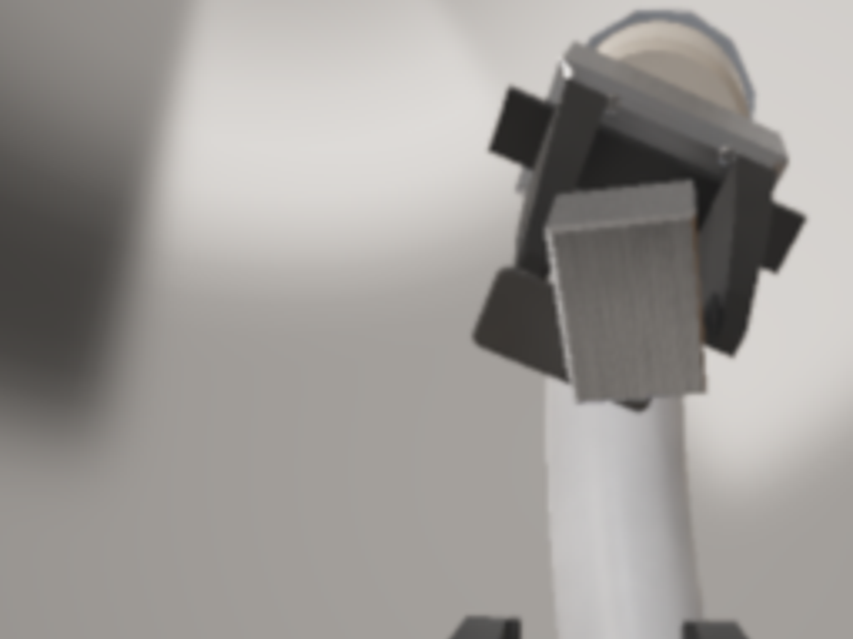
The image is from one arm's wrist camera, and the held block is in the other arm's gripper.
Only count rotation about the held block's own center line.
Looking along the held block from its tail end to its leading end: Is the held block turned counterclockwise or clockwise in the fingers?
Clockwise
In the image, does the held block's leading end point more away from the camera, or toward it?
Toward
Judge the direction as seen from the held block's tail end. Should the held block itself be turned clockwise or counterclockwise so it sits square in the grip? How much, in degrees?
29° counterclockwise
